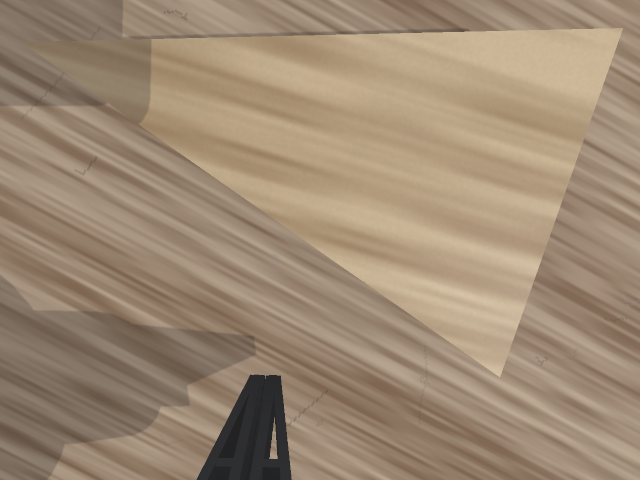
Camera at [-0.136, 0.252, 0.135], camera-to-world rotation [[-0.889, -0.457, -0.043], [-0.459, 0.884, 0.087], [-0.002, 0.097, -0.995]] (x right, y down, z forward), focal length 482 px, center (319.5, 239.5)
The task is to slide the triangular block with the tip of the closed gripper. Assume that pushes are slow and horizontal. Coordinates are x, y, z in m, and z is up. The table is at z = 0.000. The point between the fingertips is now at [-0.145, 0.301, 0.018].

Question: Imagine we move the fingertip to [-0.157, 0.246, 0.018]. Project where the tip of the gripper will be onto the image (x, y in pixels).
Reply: [408, 212]

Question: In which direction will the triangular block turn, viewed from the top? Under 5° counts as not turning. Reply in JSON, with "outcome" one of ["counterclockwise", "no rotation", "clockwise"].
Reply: {"outcome": "counterclockwise"}
